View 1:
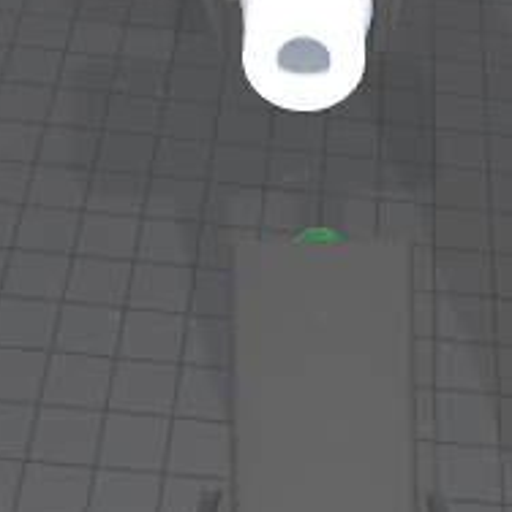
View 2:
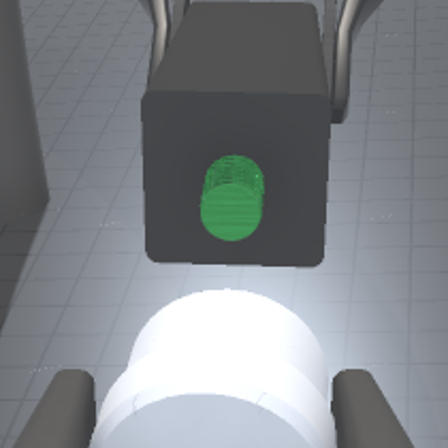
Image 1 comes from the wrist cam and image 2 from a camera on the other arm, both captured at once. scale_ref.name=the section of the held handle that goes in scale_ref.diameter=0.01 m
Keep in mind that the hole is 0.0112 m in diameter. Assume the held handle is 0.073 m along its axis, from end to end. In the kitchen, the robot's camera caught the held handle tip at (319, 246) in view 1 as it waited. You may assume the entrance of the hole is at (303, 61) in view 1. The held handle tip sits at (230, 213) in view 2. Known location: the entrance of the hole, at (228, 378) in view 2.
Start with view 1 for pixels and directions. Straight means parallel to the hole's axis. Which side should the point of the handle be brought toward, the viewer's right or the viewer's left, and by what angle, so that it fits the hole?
The viewer's right, 1.6°

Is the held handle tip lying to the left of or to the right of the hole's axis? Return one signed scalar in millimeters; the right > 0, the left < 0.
4.0

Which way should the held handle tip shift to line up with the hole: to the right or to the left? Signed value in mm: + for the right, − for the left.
-4.0
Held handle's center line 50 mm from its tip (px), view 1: (322, 486)
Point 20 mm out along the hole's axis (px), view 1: (301, 130)
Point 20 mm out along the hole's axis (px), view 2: (240, 303)
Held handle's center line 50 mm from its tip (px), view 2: (246, 104)
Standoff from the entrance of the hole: 49.6 mm
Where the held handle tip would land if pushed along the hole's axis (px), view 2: (196, 377)
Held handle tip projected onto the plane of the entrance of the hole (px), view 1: (323, 61)

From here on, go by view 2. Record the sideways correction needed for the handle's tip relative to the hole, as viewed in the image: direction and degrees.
Left, 1.6°
